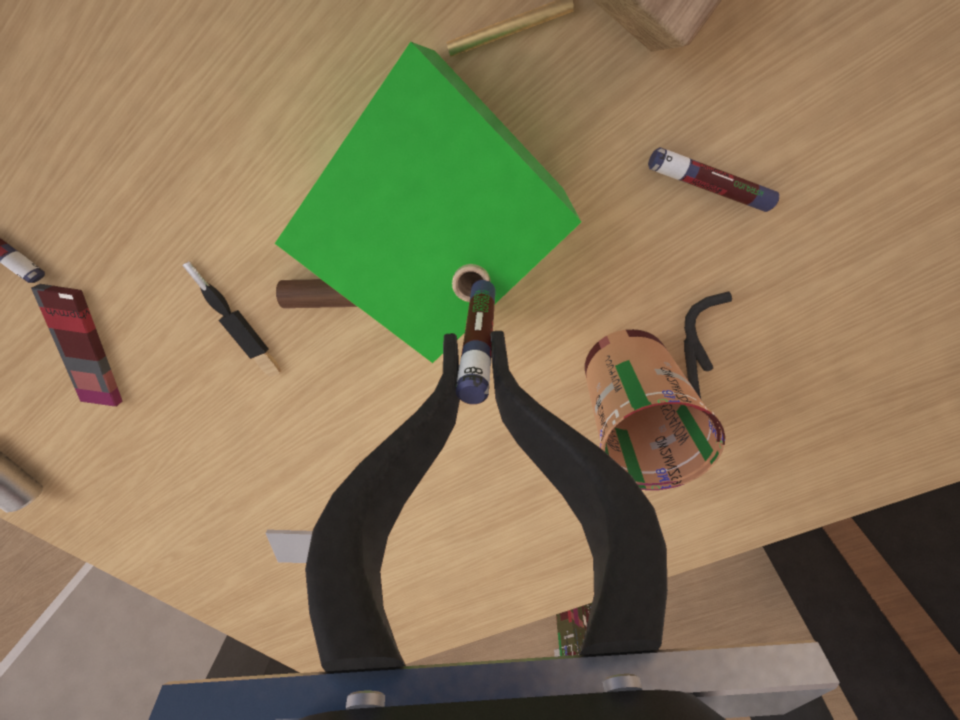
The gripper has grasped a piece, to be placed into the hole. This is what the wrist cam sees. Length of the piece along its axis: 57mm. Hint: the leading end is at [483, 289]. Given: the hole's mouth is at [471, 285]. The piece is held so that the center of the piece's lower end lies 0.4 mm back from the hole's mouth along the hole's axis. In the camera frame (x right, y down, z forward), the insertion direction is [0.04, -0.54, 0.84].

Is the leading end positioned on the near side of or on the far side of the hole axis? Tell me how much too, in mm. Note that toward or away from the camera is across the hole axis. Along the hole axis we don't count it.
0.9 mm to the far side
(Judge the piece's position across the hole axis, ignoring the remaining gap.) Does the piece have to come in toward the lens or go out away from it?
in
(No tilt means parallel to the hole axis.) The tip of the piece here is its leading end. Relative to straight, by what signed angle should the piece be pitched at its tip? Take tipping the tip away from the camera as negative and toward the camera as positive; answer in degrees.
-5°
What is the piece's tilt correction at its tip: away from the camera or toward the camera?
The tip needs 5° away from the camera.
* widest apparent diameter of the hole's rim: 28 px
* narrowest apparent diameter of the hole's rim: 25 px
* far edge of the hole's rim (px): [469, 297]
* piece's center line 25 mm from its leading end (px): [479, 327]
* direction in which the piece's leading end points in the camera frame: [0.06, -0.61, 0.79]
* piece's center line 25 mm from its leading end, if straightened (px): [480, 321]
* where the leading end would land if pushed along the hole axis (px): [483, 289]
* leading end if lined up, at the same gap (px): [471, 285]
